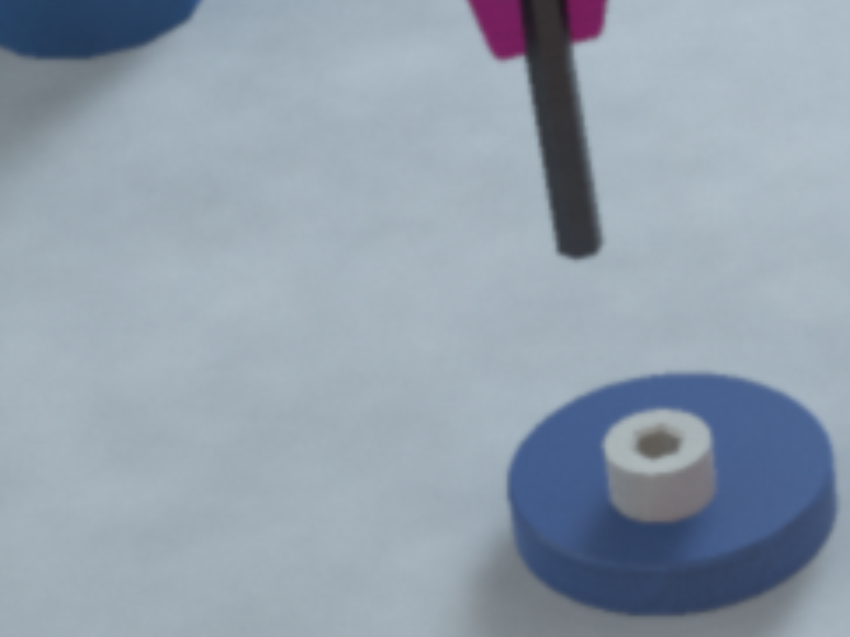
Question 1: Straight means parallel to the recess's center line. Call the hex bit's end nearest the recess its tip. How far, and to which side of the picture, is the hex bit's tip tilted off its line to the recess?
2° to the right
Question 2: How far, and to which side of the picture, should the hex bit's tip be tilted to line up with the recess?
2° to the left
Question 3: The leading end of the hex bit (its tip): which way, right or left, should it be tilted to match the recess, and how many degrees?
Left, 2°
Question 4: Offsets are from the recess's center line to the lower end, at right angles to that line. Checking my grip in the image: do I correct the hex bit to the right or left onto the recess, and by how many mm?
Right, 9.6 mm
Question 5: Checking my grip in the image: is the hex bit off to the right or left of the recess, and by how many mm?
Left, 9.6 mm
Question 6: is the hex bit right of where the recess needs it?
no
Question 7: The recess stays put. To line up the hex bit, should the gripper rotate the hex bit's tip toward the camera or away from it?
Rotate the tip 5° away from the camera.
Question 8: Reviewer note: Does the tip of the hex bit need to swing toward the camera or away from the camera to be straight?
The tip needs to swing 5° away from the camera.
